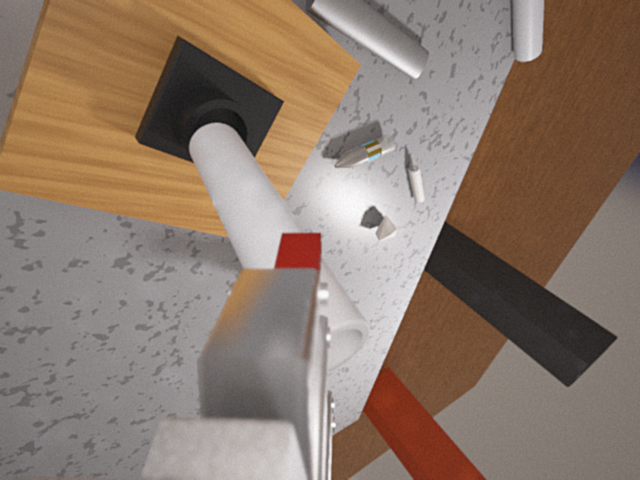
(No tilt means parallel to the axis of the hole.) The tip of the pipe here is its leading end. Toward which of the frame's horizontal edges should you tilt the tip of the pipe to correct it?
Toward the bottom edge
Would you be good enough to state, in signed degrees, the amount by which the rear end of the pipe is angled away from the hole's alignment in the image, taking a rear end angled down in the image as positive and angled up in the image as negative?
+4°
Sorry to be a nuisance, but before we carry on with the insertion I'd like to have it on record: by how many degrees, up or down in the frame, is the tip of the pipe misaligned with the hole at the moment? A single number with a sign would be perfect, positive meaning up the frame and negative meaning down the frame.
+4°
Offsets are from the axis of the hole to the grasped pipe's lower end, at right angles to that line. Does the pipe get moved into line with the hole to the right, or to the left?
right
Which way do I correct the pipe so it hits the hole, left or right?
right
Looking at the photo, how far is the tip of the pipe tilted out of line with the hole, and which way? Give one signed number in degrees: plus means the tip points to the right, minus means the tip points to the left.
6°
